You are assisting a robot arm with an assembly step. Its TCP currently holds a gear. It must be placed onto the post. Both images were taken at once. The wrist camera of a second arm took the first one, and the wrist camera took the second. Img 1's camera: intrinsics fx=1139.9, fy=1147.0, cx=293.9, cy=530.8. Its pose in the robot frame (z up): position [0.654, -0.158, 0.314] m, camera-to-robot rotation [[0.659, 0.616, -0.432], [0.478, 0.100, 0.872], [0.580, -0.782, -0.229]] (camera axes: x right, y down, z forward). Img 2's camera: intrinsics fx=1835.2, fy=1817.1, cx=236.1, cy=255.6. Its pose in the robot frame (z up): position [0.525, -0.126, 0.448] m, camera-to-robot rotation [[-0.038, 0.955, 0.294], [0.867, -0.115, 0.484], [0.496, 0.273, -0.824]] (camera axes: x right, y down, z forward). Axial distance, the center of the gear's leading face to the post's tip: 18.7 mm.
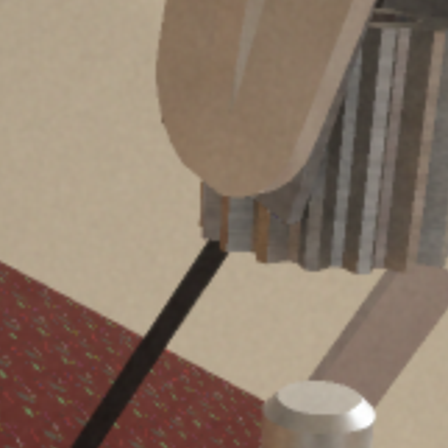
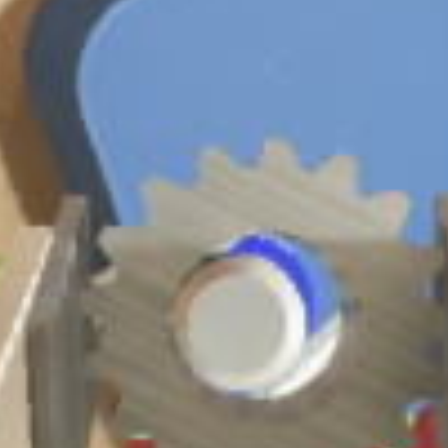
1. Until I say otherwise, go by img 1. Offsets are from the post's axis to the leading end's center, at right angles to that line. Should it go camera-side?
Yes.
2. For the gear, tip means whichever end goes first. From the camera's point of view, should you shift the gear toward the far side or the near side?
The near side
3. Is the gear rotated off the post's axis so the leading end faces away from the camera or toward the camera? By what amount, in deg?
Toward, 2°
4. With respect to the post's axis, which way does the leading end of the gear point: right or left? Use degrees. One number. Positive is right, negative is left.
-1
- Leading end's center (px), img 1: (329, 237)
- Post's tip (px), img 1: (319, 397)
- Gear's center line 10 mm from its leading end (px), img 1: (337, 146)
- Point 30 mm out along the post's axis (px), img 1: (336, 139)
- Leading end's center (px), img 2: (256, 315)
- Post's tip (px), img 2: (237, 324)
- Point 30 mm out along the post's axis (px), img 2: (233, 341)
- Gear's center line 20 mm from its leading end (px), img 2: (266, 325)
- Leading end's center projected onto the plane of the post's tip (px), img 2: (257, 307)
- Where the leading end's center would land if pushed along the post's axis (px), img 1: (319, 388)
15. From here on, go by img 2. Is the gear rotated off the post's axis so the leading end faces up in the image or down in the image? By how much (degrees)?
0°
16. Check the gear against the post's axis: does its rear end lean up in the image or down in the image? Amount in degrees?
0°
